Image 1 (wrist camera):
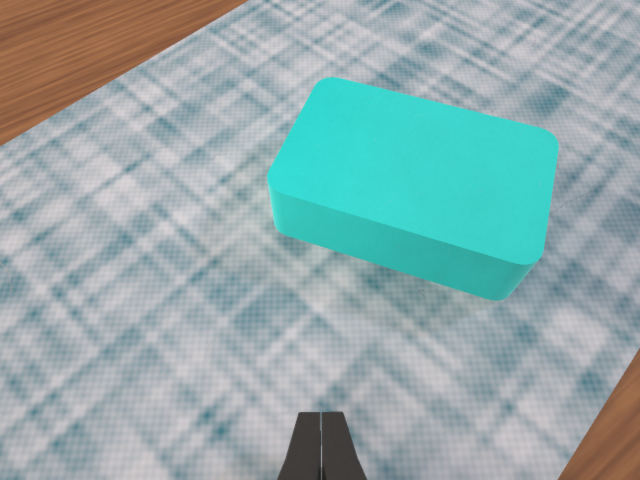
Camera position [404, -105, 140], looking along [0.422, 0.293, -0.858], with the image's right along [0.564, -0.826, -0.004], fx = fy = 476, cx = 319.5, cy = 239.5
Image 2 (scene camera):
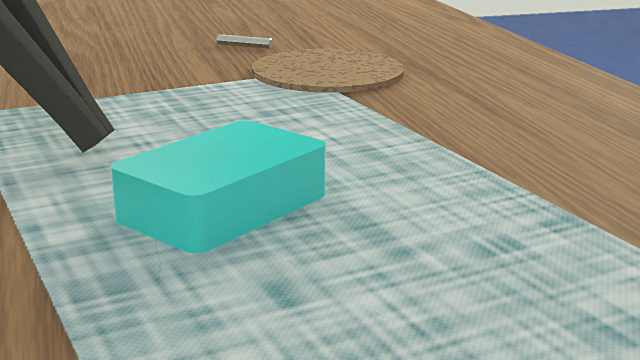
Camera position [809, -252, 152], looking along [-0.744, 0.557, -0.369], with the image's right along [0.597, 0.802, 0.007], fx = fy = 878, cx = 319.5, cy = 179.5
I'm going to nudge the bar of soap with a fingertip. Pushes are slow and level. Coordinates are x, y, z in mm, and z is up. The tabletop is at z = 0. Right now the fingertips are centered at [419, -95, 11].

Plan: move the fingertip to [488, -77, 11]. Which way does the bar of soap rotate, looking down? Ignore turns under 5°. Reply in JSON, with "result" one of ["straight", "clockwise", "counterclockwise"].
{"result": "straight"}
